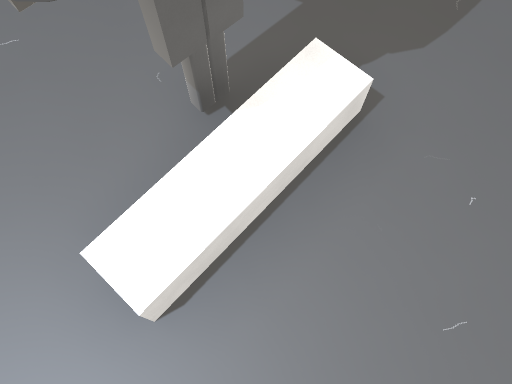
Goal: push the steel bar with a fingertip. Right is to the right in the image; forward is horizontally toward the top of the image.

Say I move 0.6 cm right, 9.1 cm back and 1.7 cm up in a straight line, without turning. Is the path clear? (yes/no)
no
